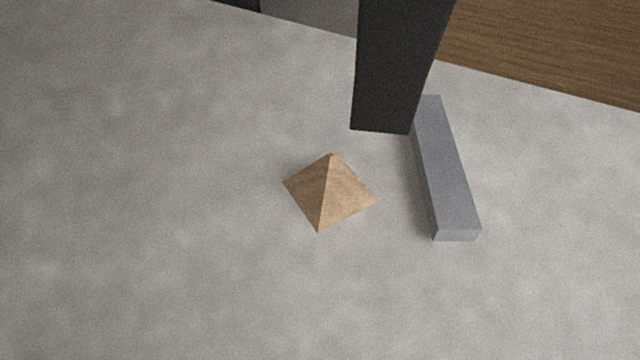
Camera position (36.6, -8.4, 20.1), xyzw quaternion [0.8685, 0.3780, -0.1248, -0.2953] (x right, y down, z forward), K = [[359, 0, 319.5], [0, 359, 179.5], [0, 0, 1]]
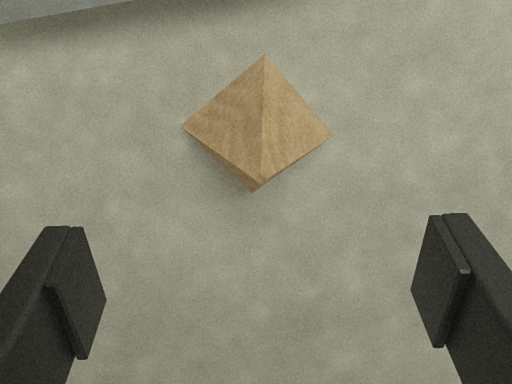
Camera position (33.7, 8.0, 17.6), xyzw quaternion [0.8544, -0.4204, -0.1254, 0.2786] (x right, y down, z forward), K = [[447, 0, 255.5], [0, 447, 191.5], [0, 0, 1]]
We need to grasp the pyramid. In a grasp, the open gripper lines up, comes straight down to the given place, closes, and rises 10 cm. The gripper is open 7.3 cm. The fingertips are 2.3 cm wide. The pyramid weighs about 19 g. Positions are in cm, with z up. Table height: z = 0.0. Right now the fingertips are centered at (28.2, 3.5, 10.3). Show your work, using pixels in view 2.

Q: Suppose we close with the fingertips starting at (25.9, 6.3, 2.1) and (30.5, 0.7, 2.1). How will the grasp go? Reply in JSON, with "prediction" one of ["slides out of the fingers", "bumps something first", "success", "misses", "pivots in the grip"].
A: Open fingertips: (155, 108) and (349, 102)
Their height above the table: 2.1 cm
Way in: clear.
The fingers overlap it by 0.8 cm from their tips.
They meet a corner or a slope.
That's too steep for friction to hold.
Answer: {"prediction": "slides out of the fingers"}
